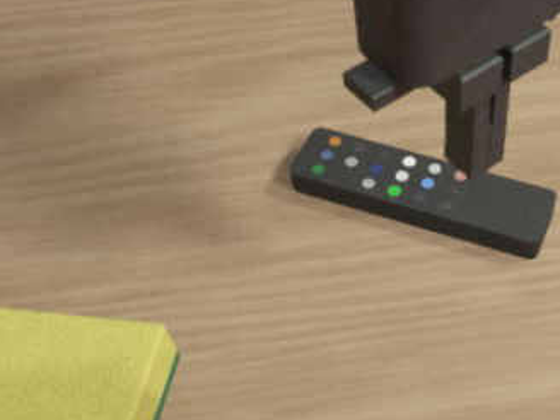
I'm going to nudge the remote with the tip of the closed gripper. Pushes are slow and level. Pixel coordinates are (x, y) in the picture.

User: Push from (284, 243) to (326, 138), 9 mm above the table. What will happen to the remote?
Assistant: It slides, and turns clockwise by about 25° (seen from above).
